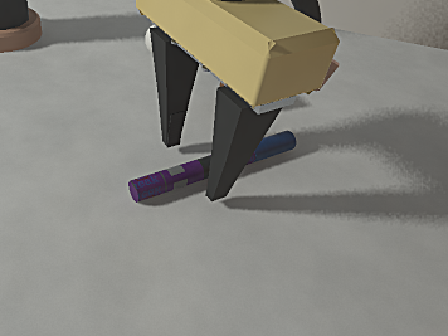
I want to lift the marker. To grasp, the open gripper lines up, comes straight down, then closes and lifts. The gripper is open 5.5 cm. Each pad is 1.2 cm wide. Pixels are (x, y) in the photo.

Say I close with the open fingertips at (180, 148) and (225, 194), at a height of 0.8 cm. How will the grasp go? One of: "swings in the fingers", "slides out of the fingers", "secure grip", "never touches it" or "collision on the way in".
secure grip
